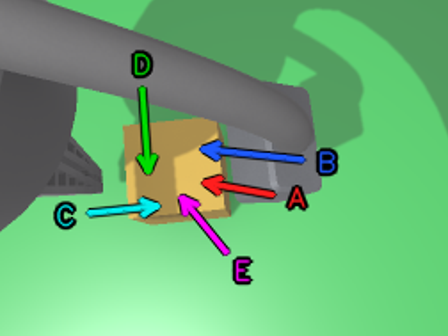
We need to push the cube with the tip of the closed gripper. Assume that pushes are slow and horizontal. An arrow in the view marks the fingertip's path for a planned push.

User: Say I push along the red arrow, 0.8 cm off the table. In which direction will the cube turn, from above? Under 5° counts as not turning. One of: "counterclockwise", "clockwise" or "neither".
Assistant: neither
